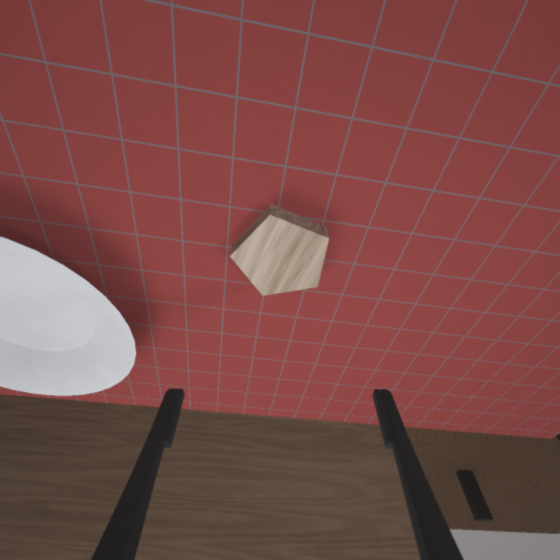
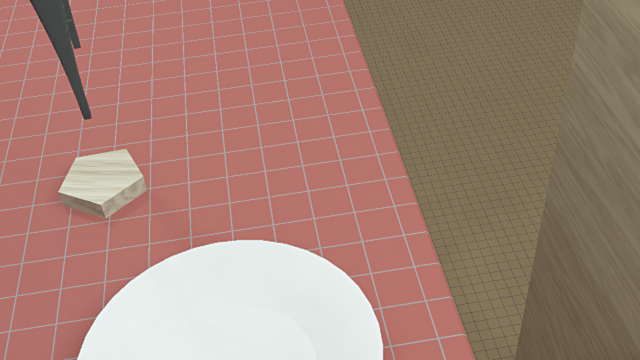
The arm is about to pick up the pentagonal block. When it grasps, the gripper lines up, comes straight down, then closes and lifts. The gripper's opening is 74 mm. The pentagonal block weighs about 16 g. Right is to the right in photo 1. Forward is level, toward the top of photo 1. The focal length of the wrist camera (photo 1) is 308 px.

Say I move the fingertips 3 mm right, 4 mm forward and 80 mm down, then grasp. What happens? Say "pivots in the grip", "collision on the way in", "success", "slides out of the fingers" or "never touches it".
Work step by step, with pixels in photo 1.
Open fingertips: (220, 262) and (347, 262)
Their height above the table: 10 mm
Way in: clear.
The fingers overlap it by 3 mm from their tips.
Width at the pads: 49 mm
Once gripped, the pads press on it about 20° from head-on.
Weight: about 16 g
Center of mass: (281, 254), 4 mm horizontally from the middle of where it's gripped
The pads can hold that.
Answer: success

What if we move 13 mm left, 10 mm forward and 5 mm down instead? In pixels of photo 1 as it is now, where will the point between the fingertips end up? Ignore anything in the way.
(245, 366)

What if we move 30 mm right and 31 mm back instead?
(344, 428)
